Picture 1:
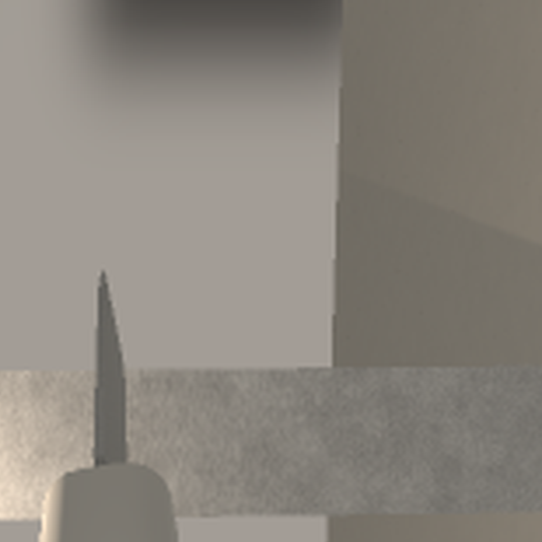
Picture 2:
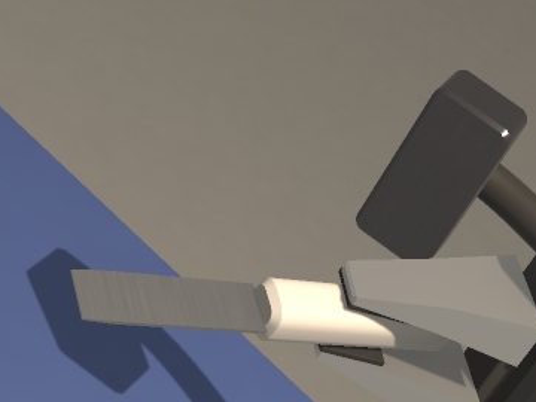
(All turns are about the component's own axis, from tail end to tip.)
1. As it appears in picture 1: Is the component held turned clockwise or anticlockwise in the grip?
anticlockwise
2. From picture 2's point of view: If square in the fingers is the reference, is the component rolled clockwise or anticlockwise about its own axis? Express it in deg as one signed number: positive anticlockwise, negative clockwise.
-11
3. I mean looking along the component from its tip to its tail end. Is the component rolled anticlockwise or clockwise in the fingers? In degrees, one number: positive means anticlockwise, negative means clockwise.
-11
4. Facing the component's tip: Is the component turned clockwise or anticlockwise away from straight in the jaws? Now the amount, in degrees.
11° clockwise
